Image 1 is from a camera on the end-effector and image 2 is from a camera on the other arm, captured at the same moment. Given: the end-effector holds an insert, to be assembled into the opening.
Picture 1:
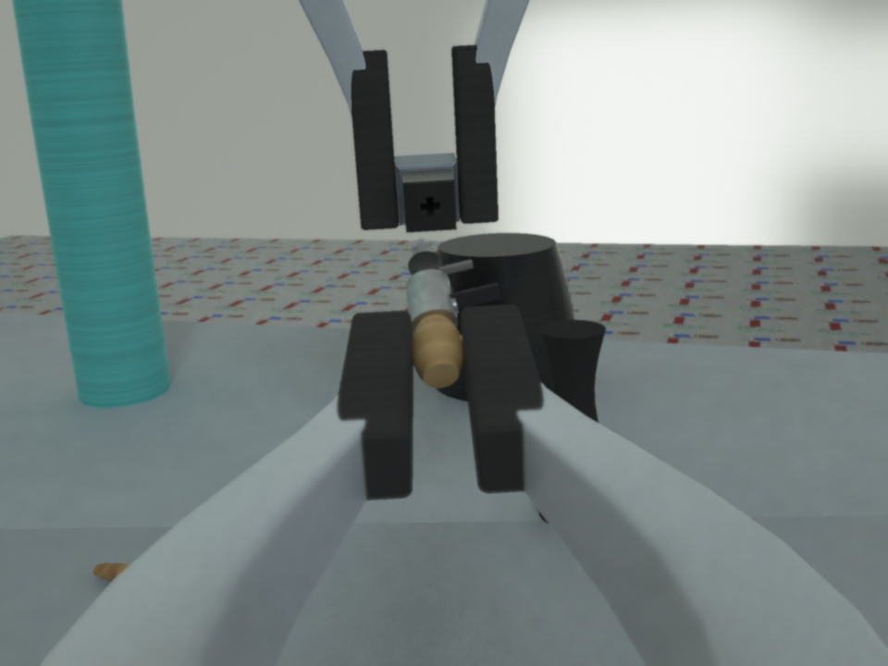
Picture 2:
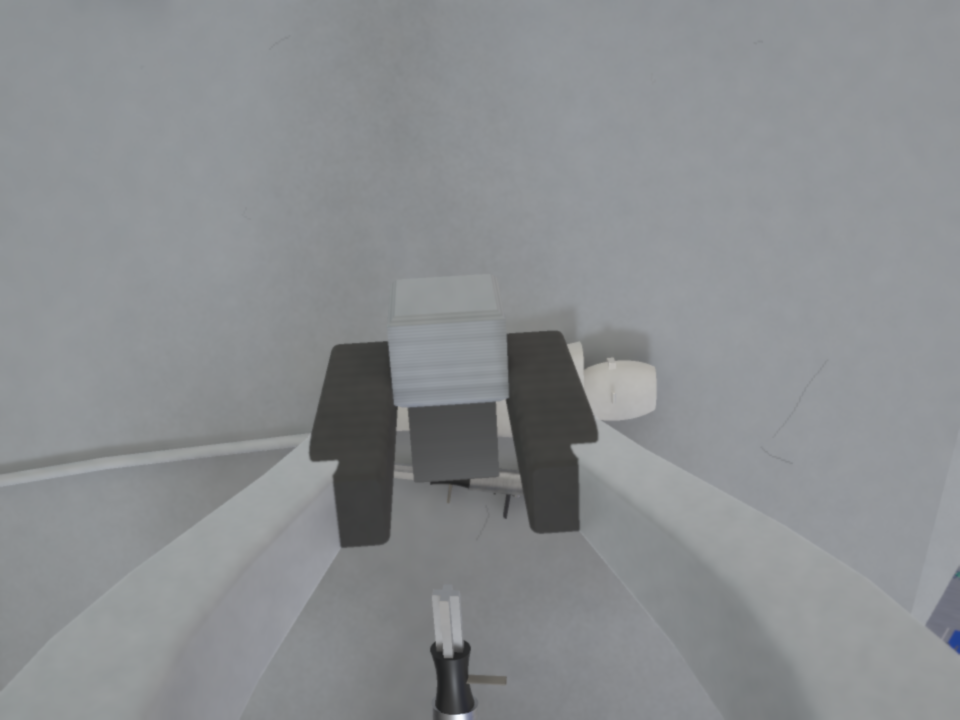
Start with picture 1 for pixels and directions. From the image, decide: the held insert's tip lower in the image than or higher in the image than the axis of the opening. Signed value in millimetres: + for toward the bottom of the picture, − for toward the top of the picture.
+2.3
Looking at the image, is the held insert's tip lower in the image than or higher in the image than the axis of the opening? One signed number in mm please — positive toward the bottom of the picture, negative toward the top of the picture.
+2.3
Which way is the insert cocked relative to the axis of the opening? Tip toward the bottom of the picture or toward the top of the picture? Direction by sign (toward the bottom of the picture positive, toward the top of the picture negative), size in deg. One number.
0
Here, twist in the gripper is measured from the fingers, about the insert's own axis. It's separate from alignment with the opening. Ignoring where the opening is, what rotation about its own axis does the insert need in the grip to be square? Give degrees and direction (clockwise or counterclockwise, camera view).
10° clockwise
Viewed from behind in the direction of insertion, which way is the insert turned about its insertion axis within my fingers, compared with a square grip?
Anticlockwise
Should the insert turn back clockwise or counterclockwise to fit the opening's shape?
clockwise
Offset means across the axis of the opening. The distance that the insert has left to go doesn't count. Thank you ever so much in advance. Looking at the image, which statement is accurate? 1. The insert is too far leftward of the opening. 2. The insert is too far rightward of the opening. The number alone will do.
1
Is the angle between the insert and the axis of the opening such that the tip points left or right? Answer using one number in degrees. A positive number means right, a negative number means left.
0
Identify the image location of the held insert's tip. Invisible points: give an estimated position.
(422, 248)
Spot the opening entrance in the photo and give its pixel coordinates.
(430, 206)
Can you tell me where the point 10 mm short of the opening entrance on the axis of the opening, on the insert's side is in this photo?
(432, 218)
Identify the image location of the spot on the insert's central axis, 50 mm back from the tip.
(436, 346)
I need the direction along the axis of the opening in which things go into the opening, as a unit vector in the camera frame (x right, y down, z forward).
[-0.06, -0.37, 0.93]
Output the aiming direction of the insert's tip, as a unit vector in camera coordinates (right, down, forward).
[-0.07, -0.37, 0.93]
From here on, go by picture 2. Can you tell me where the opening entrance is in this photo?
(455, 459)
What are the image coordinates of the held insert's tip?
(445, 592)
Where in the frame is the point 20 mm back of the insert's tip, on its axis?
(454, 695)
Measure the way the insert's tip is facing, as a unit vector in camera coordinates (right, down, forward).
[-0.05, -0.90, -0.43]
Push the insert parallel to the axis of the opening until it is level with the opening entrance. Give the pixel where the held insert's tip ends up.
(435, 452)
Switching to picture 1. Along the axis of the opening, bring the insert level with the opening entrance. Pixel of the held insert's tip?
(418, 217)
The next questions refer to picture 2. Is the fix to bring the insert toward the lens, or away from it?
Toward the lens, 2.2 mm.
